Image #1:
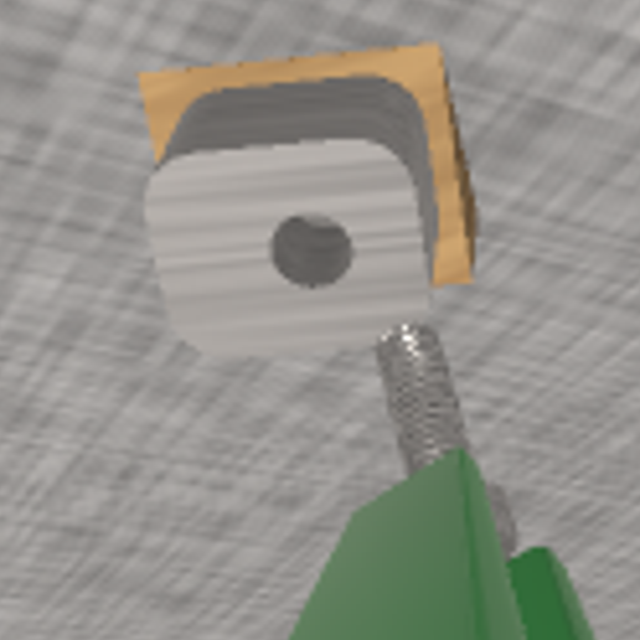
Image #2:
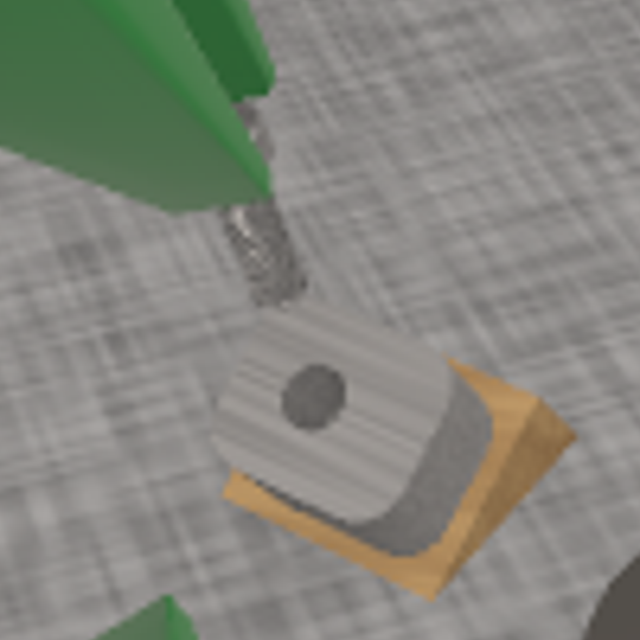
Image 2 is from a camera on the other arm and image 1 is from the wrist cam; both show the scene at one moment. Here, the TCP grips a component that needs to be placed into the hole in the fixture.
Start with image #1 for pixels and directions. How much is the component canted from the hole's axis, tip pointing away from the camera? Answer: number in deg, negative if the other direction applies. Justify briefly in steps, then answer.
Tip at [406, 343]
10 mm back along its center line: [432, 435]
If it were straight, that would be at [398, 402]
The difference has a component of 34.8 px further from the camera
At about 10.2 px/mm, that's 34.8 / 10.2 = 3.4 mm
Its tail end leans asin(3.4 / 10) = 20° that way, so its tip points nearer to the camera
=> -20
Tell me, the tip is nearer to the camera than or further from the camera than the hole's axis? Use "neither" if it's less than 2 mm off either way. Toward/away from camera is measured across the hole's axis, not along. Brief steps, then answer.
Image #1: tip at [406, 343], hole at [311, 251]
Image #2: tip at [280, 293], hole at [314, 398]
Let g be the gap along the axis, d the offset away from image #1's camera, and s the offset to the right in image #1
s ≈ 9.7 mm
In image #1 it looks 5.7 mm out along the axis: 0.46 g + 0.89 d - 0.06 s = 5.7
In image #2 it looks -6.0 mm across the axis (down is positive): -1.0 d - 0.06 s = -6.0
Solving: g = 3.2 mm, d = 5.4 mm
=> Further
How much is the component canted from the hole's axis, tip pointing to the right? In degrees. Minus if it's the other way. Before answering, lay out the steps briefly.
Tip at [406, 343]
10 mm back along its center line: [432, 435]
If it were straight, that would be at [398, 402]
The difference has a component of 41.1 px to the right
At about 11.95 px/mm, that's 41.1 / 11.95 = 3.4 mm
Its tail end leans asin(3.4 / 10) = 20° that way, so its tip points to the left
=> -20
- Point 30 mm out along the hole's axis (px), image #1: [263, 433]
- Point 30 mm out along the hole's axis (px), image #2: [204, 301]
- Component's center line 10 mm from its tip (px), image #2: [252, 220]
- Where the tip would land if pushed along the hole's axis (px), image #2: [292, 304]
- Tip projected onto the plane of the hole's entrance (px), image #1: [409, 324]
